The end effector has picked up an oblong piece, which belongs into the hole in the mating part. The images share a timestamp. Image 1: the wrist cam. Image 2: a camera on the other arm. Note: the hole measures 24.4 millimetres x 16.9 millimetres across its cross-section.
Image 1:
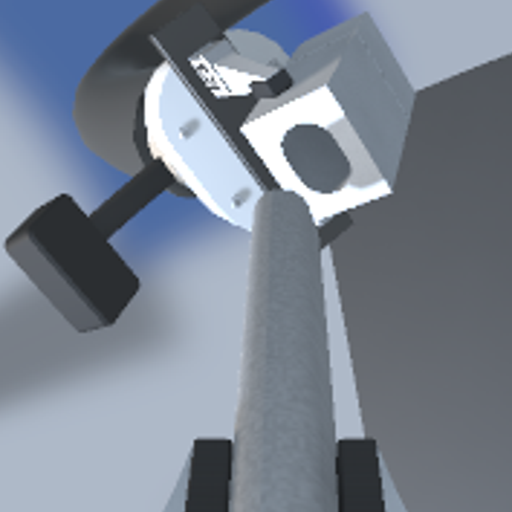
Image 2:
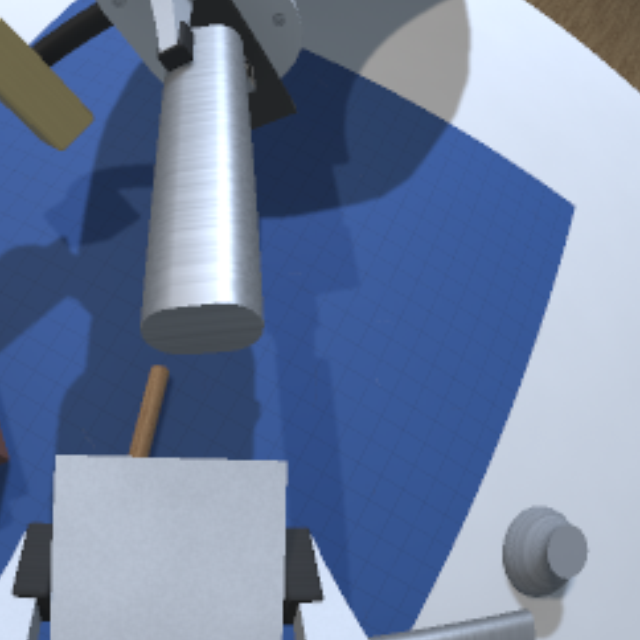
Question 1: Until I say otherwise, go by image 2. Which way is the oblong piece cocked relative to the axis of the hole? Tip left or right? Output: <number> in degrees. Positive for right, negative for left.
0
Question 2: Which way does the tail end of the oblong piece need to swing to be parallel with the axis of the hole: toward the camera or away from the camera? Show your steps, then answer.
Tip at (201, 330)
50 mm back along its center line: (204, 159)
If it were straight, that would be at (205, 113)
The difference has a component of 38.2 px away from the camera
At about 2.6 px/mm, that's 38.2 / 2.6 = 14.7 mm
Its tail end leans asin(14.7 / 50) = 17° that way, so its tip points toward the camera
Final answer: toward
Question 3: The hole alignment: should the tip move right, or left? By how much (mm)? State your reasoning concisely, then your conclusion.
Tip at (201, 330), hole at (171, 466)
Gap along the axis ≈ 24.2 mm
Pushed straight in, it lands at (199, 464)
Its miss has a component of 27.5 px right
Scale that way ≈ 5.6 px/mm
Offset = 27.5 / 5.6 = 4.9 mm
Final answer: left, 4.9 mm
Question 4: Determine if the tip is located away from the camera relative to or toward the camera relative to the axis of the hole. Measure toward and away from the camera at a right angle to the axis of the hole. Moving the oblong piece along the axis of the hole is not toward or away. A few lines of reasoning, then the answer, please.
Image 2: tip at (201, 330), hole at (171, 466)
Image 1: tip at (286, 226), hole at (316, 159)
Let g be the gap along the axis, d the offset away from image 2's camera, and s the offset to the right in image 2
s ≈ 4.9 mm
In image 2 it looks 24.7 mm out along the axis: 1.0 g - 0.09 d = 24.7
In image 1 it looks 0.0 mm across the axis (right is positive): 0.62 d + 0.79 s = 0.0
Solving: g = 24.1 mm, d = -6.2 mm
Final answer: toward
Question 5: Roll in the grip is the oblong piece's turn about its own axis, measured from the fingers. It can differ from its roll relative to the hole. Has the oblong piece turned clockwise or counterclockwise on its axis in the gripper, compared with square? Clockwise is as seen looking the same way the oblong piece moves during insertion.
counterclockwise
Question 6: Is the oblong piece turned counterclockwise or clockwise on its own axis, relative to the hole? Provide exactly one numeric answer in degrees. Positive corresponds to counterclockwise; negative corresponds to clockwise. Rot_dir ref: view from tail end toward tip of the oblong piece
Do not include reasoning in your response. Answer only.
-13
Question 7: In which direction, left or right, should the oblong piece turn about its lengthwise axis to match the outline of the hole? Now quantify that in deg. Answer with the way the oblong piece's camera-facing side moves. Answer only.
right, 13°
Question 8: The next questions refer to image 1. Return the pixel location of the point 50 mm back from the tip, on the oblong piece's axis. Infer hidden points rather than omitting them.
(286, 339)
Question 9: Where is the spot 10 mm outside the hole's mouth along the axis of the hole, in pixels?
(308, 176)
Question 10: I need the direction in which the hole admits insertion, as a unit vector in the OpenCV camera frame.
[0.25, -0.72, 0.65]
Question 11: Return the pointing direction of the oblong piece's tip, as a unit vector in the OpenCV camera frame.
[0.00, -0.63, 0.77]
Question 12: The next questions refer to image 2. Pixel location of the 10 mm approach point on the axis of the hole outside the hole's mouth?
(173, 413)
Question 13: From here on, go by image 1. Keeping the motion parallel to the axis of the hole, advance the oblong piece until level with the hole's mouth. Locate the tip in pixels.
(307, 179)
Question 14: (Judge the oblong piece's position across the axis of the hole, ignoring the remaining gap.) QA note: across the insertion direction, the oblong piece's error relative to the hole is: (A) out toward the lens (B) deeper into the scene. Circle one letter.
B
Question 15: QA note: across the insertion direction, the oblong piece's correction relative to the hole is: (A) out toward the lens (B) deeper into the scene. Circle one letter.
A
